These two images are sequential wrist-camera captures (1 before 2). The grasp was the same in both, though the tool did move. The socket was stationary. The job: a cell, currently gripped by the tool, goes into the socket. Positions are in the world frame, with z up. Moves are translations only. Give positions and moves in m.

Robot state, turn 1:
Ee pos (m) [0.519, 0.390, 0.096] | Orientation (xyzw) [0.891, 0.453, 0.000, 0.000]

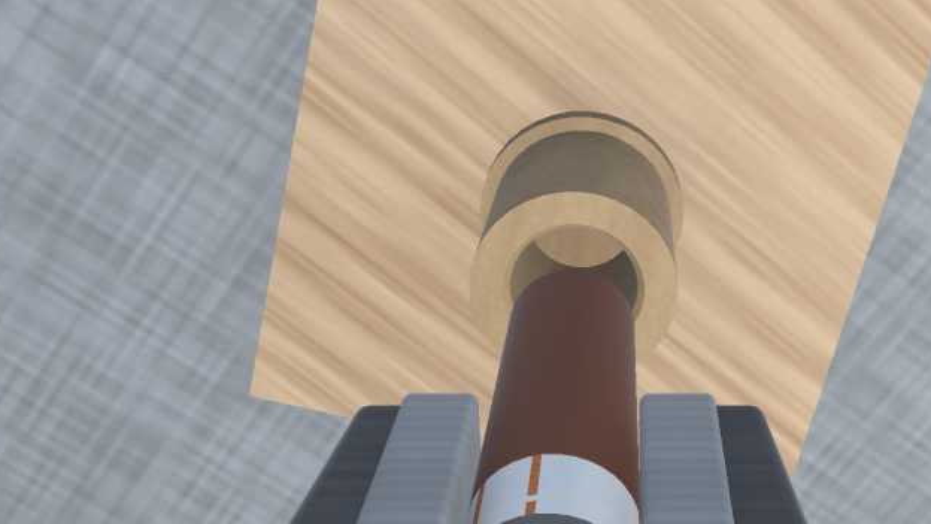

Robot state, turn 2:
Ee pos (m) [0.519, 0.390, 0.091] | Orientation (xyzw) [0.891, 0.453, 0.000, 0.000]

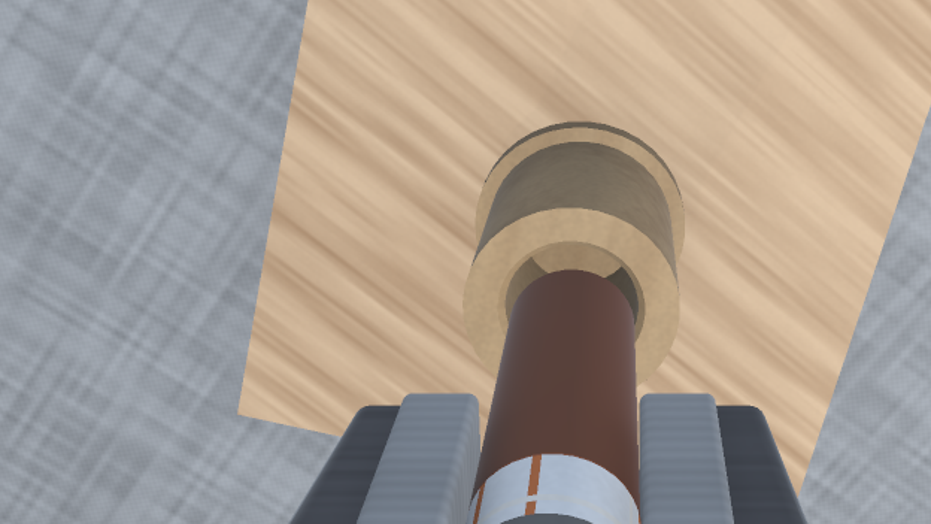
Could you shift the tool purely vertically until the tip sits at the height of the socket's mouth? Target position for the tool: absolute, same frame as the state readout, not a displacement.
[0.519, 0.390, 0.087]
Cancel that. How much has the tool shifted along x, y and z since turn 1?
[0.000, 0.000, -0.005]
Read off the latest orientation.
[0.891, 0.453, 0.000, 0.000]
